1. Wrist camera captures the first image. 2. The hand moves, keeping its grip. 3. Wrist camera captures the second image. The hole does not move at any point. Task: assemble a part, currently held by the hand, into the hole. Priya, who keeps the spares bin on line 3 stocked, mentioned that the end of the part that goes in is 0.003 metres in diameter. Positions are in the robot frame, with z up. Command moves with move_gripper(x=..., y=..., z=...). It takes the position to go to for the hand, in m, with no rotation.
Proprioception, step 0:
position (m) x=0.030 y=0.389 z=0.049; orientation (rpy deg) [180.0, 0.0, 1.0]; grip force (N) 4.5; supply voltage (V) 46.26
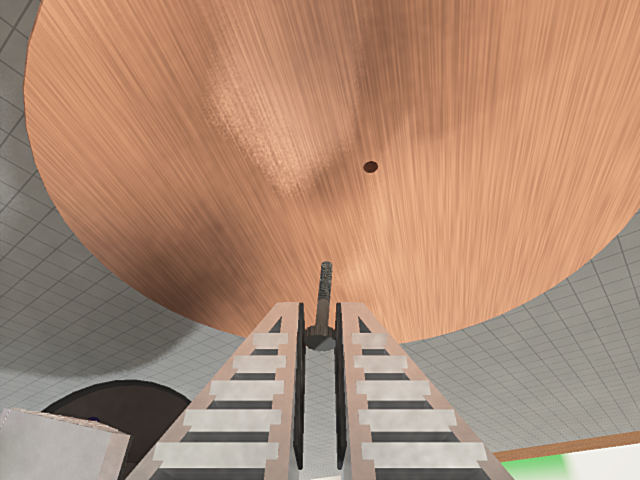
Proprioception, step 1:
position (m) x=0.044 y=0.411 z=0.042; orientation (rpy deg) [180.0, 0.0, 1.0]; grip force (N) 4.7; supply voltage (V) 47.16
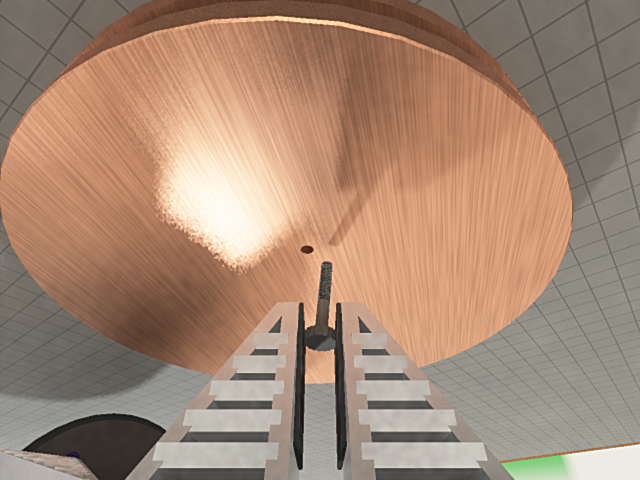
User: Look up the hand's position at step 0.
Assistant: x=0.030 y=0.389 z=0.049

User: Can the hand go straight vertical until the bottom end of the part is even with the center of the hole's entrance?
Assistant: move_gripper(x=0.044, y=0.411, z=0.039)

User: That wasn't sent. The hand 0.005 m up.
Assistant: move_gripper(x=0.044, y=0.411, z=0.047)
